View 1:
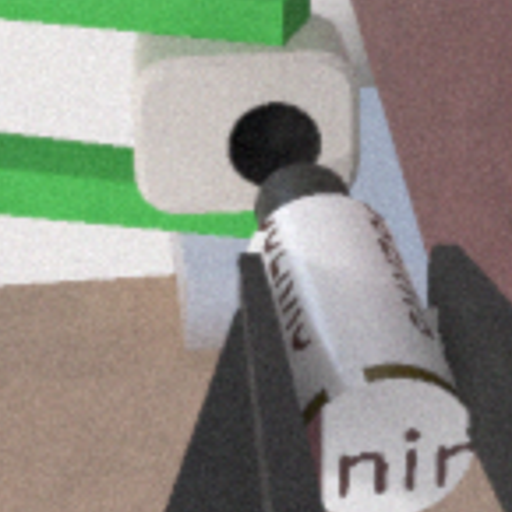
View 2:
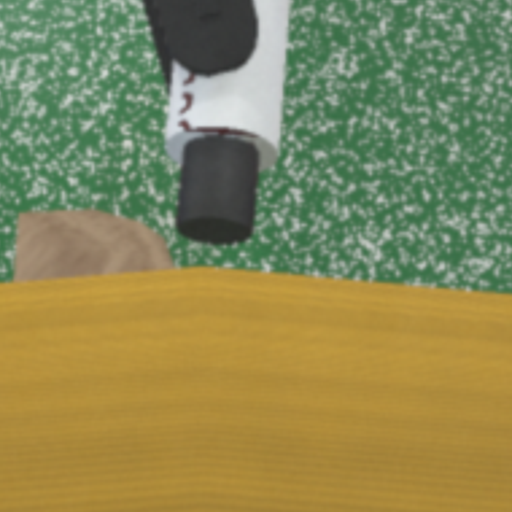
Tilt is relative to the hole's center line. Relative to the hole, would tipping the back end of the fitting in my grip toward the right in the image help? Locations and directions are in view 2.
No
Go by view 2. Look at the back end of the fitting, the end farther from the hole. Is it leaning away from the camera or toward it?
Away
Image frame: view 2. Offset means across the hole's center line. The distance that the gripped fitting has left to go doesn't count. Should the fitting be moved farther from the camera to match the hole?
No
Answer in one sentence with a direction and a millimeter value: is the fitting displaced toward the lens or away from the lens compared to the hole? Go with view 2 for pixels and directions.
It is displaced 1.8 mm away from the lens.
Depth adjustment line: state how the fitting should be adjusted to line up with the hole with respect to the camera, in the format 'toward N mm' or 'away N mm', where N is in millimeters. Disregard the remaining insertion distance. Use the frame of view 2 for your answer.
toward 1.8 mm
